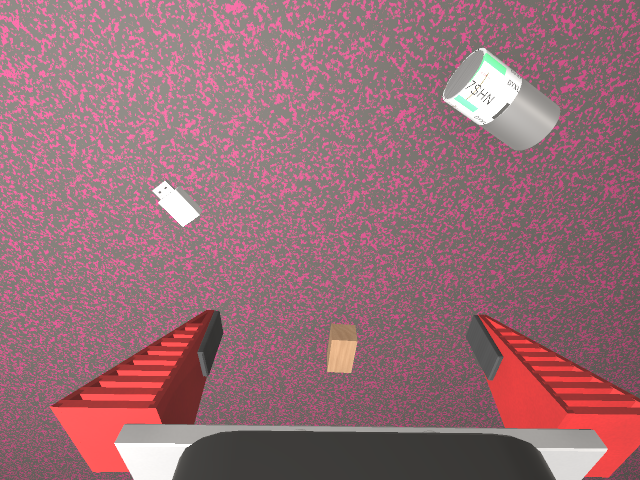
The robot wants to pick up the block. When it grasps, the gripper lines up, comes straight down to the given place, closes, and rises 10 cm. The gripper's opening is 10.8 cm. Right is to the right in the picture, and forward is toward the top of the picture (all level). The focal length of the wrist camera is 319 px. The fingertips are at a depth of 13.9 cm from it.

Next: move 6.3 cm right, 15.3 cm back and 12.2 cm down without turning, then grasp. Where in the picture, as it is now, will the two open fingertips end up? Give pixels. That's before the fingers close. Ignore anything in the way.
[339, 346] and [446, 348]

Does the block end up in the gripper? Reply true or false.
false

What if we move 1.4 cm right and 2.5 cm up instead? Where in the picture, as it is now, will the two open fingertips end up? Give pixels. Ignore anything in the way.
[241, 370] and [532, 374]

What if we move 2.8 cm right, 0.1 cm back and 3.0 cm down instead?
[290, 281] and [498, 285]

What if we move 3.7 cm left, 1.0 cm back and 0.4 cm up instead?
[139, 345] and [385, 349]

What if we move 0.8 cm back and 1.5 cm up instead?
[215, 361] and [478, 365]

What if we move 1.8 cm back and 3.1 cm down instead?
[241, 305] and [438, 309]

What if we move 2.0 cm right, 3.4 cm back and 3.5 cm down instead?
[281, 321] and [465, 324]

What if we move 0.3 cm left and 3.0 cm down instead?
[231, 279] and [439, 283]

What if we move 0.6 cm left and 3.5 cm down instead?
[227, 273] and [430, 277]
